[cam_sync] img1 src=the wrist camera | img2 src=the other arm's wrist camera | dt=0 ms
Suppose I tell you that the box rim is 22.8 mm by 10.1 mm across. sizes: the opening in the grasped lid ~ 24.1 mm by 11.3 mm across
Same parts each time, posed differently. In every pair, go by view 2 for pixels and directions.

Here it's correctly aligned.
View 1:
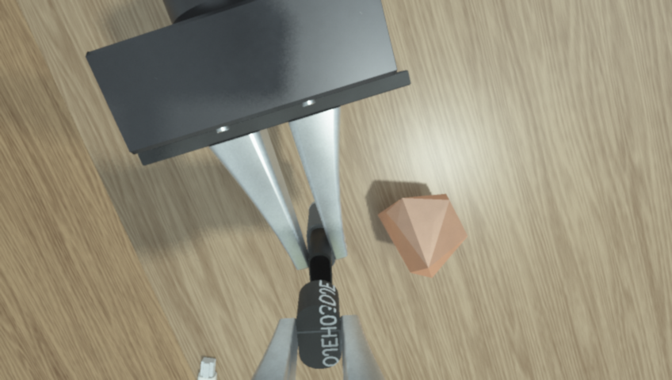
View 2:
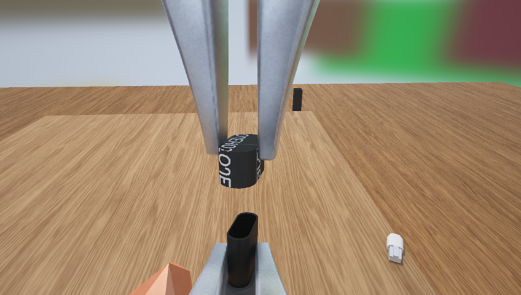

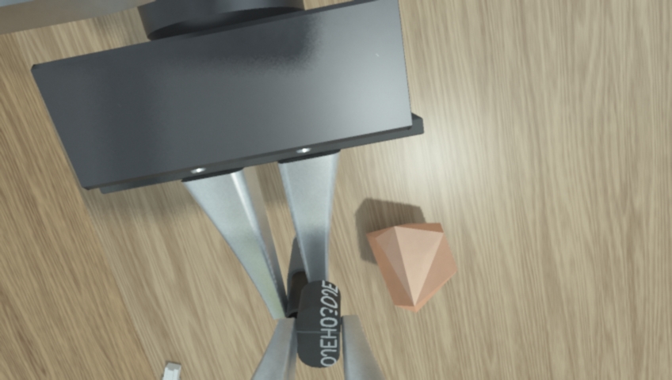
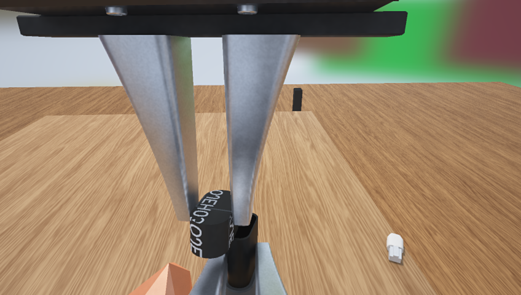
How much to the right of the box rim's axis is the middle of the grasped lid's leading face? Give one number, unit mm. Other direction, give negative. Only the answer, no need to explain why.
-11.7
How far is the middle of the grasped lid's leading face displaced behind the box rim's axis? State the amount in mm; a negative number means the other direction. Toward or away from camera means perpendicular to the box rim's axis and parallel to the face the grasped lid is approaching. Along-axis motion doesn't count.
-8.3
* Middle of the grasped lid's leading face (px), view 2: (215, 236)
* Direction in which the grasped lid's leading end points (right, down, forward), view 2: [-0.06, 0.95, 0.30]

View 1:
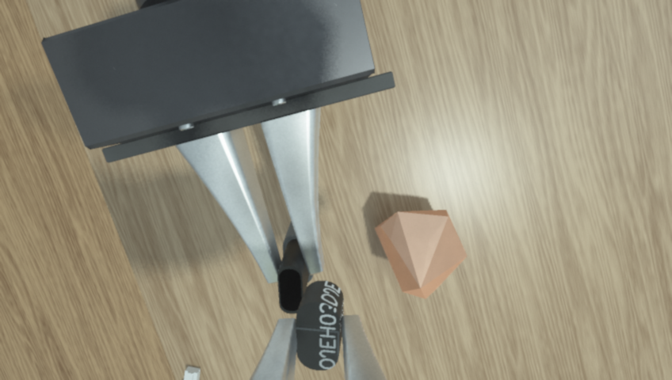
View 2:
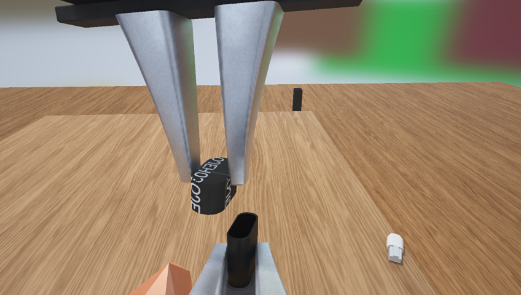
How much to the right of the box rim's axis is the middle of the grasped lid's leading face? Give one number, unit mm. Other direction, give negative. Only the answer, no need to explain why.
-12.4
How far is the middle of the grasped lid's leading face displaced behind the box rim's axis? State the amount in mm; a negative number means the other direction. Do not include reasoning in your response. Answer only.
7.4
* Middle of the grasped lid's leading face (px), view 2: (214, 198)
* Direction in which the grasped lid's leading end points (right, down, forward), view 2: [-0.09, 0.93, 0.35]
